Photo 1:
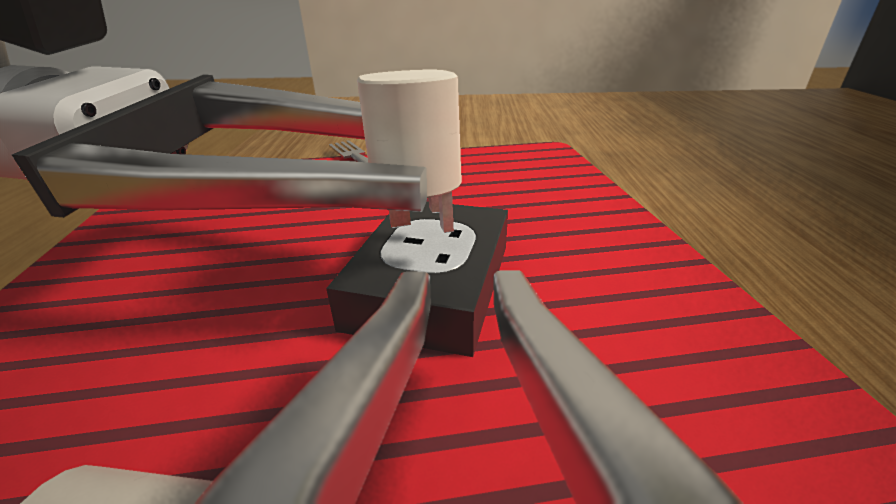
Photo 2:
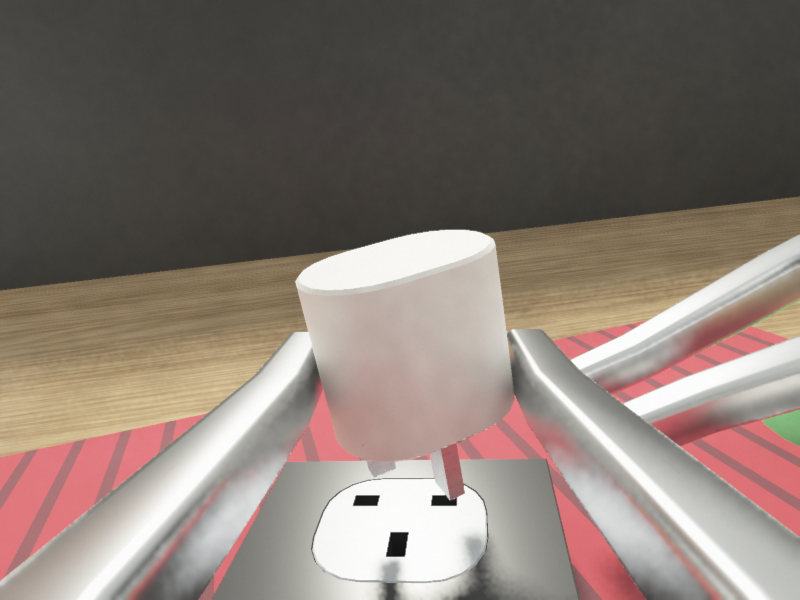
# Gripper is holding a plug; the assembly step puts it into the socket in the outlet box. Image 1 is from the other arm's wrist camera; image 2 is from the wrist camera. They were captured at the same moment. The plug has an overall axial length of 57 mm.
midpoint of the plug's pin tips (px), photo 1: (418, 222)
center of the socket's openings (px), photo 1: (429, 242)
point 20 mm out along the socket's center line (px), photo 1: (427, 203)
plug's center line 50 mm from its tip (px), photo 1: (407, 95)
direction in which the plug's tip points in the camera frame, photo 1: [0.05, 0.89, 0.45]
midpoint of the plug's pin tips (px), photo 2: (436, 473)
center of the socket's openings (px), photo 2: (401, 523)
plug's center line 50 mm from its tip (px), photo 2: (400, 287)
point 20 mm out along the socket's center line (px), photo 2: (393, 457)
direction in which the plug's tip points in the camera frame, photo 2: [0.18, 0.92, 0.33]
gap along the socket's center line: 15.8 mm
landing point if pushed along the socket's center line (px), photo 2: (440, 525)
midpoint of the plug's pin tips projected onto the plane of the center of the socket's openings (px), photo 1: (420, 254)
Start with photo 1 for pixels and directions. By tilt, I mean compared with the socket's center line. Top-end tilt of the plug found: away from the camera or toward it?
The top end is tilted 5° away from the camera.
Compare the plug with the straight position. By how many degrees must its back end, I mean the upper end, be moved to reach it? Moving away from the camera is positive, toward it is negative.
-5°
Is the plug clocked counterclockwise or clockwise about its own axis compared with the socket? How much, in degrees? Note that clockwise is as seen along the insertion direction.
counterclockwise, 29 degrees
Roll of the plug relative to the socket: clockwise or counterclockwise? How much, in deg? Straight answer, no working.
counterclockwise, 29 degrees
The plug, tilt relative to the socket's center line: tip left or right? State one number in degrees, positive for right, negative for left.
1
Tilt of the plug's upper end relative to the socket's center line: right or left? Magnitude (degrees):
left, 1 degree
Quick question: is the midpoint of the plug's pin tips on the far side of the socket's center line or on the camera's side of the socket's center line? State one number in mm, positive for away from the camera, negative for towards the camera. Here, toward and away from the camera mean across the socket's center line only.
-9.7
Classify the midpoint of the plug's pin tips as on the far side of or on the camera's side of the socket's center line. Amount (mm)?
camera's side, 9.7 mm
